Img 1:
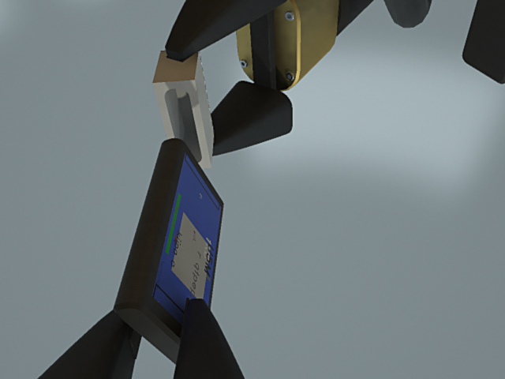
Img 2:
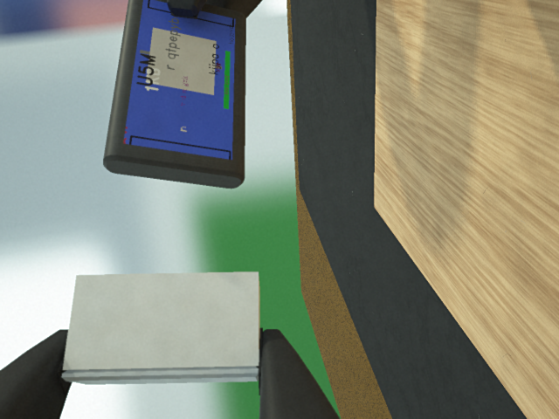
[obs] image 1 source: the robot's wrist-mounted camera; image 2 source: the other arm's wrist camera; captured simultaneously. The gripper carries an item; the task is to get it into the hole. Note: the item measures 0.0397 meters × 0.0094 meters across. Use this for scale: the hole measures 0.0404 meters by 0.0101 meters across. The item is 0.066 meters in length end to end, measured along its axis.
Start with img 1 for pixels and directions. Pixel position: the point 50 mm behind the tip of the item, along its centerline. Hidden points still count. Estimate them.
(171, 290)

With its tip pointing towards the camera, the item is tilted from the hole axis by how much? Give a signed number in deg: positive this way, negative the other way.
1

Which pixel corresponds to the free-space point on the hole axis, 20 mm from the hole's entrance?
(179, 160)

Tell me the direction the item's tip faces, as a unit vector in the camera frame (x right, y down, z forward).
[0.05, -0.71, 0.70]

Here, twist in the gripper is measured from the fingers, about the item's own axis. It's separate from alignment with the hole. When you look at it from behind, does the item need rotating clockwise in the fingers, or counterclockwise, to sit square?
clockwise

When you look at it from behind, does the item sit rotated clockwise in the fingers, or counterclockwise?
counterclockwise

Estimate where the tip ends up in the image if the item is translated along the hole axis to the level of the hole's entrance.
(200, 127)

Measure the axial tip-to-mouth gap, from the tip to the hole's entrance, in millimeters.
29 mm

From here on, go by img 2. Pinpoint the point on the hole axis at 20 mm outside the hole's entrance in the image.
(177, 213)

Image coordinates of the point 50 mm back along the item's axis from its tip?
(186, 43)

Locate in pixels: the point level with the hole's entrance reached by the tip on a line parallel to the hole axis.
(169, 274)

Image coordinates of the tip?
(175, 175)

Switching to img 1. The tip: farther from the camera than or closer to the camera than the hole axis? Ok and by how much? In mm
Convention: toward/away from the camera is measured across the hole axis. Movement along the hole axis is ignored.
closer, 2 mm

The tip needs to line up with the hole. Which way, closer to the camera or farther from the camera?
farther

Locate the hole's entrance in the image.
(184, 129)

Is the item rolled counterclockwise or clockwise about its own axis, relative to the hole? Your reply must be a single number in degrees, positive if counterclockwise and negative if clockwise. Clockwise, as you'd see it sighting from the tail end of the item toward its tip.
17

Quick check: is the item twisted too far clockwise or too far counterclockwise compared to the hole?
counterclockwise

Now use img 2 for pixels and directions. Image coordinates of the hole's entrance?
(173, 281)

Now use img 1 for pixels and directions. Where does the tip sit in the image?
(194, 175)
